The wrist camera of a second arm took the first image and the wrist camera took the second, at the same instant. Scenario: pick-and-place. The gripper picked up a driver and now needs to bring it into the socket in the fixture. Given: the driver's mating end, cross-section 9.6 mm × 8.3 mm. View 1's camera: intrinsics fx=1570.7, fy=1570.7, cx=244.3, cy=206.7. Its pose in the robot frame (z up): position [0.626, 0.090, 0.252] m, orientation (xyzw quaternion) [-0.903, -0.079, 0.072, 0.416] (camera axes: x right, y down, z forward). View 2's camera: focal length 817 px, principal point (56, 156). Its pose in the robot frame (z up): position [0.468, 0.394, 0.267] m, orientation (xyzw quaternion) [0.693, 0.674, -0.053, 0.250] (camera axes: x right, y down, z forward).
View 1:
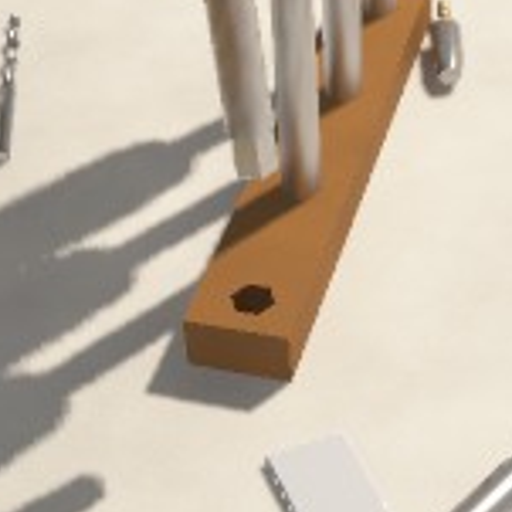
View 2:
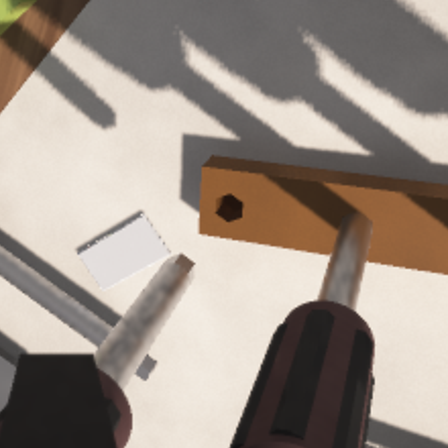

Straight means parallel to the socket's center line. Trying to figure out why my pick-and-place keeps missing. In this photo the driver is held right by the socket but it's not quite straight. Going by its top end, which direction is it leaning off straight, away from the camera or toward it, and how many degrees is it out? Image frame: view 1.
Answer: Away from the camera, 4°
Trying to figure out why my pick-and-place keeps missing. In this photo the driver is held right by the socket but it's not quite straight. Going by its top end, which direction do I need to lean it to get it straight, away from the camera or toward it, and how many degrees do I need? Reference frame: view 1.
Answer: Toward the camera, 4°
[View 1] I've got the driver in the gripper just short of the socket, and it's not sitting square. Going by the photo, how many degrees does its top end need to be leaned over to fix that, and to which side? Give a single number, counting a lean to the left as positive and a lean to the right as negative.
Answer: -4°
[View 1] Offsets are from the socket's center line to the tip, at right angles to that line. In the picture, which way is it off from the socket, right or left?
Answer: right
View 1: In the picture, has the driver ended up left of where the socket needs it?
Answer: No
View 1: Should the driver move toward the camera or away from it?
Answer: away
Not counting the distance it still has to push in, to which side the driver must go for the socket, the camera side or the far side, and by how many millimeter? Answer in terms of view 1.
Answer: To the far side, 5.8 mm.
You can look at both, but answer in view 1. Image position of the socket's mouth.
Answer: (253, 299)
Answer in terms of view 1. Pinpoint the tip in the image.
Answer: (256, 169)
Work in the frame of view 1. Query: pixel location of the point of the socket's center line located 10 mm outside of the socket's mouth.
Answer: (250, 265)
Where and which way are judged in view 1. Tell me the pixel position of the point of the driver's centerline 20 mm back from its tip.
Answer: (243, 84)
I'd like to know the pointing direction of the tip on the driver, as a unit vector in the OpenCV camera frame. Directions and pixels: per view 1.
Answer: [0.13, 0.80, 0.58]
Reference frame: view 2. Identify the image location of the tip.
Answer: (180, 268)
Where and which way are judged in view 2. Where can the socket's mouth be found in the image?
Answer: (229, 208)
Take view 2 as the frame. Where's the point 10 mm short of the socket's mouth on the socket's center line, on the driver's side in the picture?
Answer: (222, 218)
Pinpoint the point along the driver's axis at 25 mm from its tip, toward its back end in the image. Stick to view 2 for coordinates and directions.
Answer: (159, 298)
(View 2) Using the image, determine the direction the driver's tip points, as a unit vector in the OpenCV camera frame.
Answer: [0.36, -0.20, 0.91]
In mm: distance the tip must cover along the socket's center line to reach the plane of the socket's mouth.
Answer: 41.2 mm
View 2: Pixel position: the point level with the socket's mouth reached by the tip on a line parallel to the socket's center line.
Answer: (215, 219)
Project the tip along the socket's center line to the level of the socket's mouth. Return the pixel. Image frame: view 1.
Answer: (268, 316)
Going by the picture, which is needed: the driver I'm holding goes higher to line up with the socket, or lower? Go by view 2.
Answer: higher
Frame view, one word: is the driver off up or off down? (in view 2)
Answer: down
